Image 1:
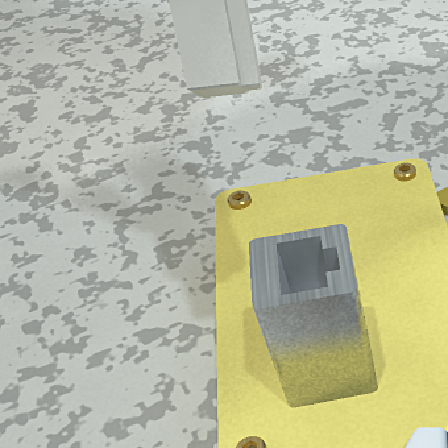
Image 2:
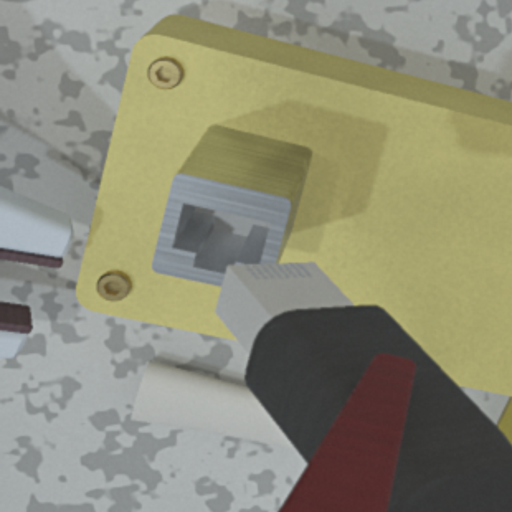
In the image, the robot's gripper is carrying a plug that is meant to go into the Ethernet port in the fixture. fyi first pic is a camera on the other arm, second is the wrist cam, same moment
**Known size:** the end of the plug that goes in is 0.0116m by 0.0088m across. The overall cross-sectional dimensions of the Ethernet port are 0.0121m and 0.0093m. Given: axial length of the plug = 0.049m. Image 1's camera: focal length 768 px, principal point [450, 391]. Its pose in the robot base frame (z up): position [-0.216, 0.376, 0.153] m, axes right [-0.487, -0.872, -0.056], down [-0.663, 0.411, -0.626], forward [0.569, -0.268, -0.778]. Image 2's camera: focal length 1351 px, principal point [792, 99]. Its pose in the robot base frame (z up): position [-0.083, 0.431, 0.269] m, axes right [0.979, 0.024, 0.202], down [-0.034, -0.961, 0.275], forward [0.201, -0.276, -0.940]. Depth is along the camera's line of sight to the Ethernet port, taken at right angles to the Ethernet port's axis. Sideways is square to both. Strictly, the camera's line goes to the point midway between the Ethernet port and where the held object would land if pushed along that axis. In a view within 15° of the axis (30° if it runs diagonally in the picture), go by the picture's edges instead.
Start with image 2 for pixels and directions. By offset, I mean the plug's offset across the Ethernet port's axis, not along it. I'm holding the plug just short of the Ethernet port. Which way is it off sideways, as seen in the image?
Right.
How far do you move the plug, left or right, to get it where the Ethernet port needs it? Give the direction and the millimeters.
8 mm left
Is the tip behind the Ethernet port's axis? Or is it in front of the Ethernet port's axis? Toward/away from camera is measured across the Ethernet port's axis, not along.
in front
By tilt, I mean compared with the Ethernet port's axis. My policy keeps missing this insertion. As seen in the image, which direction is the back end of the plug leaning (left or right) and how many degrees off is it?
Right, 34 degrees
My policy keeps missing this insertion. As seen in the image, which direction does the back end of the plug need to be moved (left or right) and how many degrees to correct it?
Left, 34 degrees
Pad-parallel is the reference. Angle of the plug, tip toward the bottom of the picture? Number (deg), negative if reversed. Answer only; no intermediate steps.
-2
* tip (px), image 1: [220, 91]
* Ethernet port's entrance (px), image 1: [301, 264]
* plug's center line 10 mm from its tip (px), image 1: [204, 10]
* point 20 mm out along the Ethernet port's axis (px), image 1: [270, 151]
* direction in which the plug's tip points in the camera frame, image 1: [0.12, 0.95, 0.29]
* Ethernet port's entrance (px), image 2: [221, 235]
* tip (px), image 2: [264, 285]
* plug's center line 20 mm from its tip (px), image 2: [337, 368]
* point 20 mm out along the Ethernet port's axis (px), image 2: [191, 292]
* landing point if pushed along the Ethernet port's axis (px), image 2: [292, 216]
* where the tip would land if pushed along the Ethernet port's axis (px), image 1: [264, 234]
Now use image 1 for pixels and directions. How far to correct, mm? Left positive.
-4 mm
